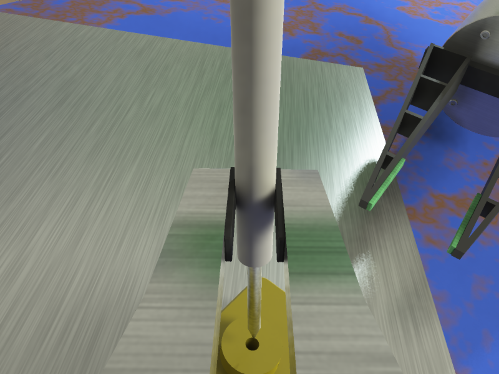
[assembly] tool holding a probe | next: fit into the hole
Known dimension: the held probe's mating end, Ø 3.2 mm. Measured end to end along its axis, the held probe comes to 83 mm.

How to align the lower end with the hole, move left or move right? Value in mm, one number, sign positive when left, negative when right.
0.0
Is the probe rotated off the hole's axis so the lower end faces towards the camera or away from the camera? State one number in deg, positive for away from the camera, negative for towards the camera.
-2
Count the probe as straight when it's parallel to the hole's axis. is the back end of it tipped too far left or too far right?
left
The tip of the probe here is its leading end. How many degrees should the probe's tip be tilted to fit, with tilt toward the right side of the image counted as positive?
-8°
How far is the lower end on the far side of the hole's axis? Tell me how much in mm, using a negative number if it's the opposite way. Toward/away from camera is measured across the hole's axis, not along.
0.0
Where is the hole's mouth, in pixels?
(252, 344)
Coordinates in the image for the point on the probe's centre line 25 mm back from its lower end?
(254, 272)
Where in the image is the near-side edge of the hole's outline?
(250, 350)
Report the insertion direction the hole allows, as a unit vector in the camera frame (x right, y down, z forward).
[-0.13, 0.75, 0.65]
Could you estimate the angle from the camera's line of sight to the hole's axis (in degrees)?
28
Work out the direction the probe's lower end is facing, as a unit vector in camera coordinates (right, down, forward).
[-0.01, 0.79, 0.61]
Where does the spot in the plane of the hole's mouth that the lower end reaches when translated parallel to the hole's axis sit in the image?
(252, 344)
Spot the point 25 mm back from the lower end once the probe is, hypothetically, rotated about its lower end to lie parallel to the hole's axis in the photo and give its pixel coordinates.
(268, 278)
